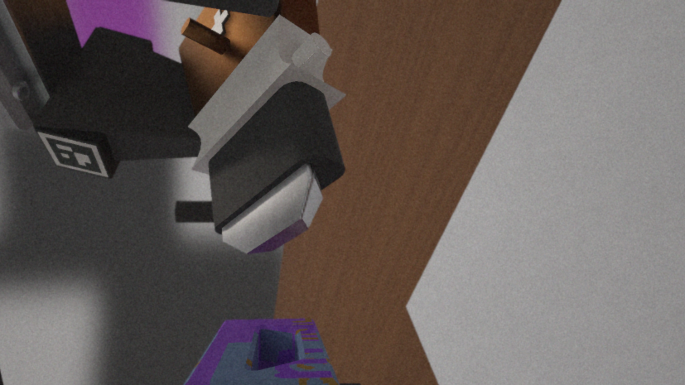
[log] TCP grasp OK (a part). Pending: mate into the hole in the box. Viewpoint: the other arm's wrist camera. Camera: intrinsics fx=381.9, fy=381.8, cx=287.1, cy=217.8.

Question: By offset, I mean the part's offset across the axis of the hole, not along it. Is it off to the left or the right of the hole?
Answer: right

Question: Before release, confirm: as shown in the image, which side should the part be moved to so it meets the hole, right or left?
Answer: Left

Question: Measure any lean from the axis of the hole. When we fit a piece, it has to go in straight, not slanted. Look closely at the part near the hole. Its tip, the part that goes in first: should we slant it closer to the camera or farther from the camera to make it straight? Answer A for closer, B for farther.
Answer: B

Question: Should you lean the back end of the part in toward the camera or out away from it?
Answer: toward

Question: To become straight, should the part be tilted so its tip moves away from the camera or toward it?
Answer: It should be tilted so its tip moves away from the camera.

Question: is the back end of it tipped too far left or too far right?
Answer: left

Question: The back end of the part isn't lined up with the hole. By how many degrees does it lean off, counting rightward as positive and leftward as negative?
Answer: -9°
